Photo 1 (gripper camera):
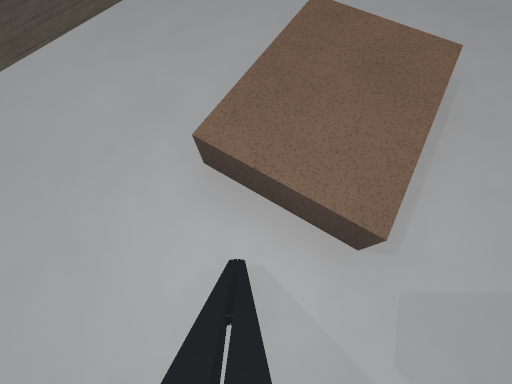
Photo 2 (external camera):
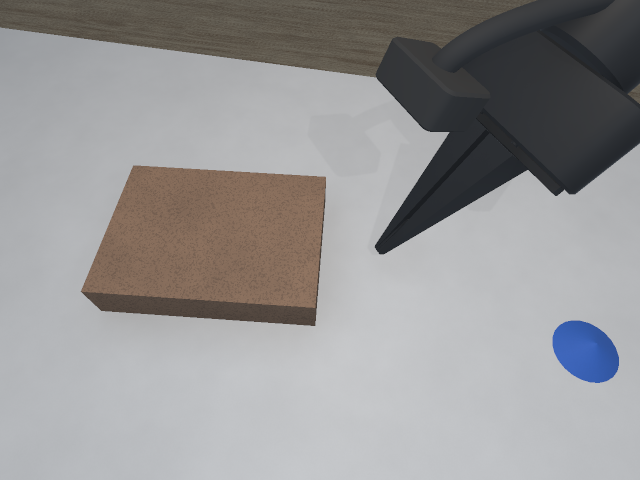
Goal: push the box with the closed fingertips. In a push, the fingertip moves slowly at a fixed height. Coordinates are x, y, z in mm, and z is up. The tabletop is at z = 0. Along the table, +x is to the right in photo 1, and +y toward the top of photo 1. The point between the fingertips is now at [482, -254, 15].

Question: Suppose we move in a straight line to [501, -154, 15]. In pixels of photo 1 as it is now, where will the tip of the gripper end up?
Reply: [268, 116]

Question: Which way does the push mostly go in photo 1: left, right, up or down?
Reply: up

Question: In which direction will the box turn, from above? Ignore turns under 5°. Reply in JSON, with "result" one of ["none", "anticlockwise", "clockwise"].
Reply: {"result": "clockwise"}

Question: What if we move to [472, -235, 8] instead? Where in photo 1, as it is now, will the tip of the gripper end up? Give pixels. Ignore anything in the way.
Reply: [222, 231]

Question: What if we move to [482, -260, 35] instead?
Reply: [233, 271]

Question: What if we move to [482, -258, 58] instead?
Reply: [228, 261]
